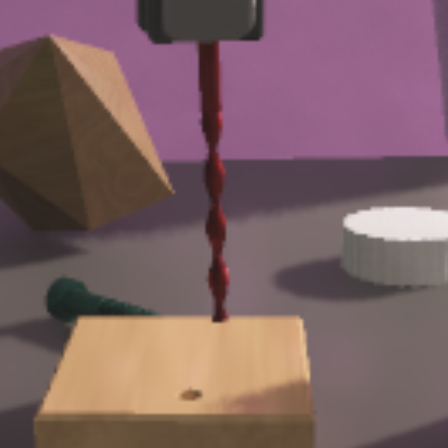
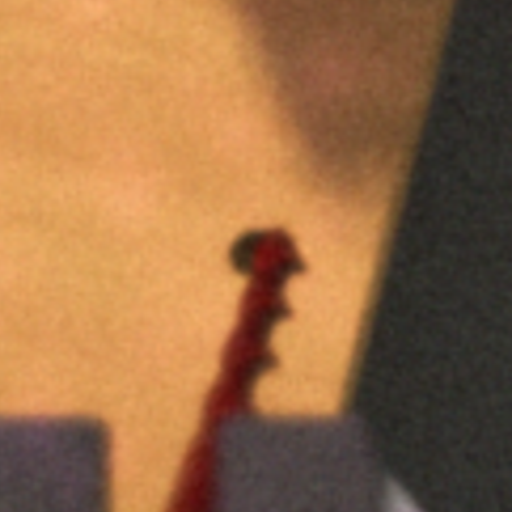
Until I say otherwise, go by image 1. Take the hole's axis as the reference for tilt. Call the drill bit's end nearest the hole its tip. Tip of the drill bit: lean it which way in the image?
Left
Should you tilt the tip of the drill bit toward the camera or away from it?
away
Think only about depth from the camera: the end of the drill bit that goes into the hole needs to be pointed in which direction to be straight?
Away from the camera
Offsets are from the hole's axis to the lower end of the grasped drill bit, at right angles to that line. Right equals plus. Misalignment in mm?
4.7 mm
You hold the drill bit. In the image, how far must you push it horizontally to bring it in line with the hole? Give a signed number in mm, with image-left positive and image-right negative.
+4.7 mm
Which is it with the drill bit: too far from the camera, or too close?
Too close to the camera, 0.9 mm.
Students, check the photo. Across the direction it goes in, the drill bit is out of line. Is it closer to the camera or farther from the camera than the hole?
Closer
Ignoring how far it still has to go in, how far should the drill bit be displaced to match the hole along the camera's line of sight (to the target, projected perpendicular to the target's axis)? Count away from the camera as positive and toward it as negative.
+0.9 mm
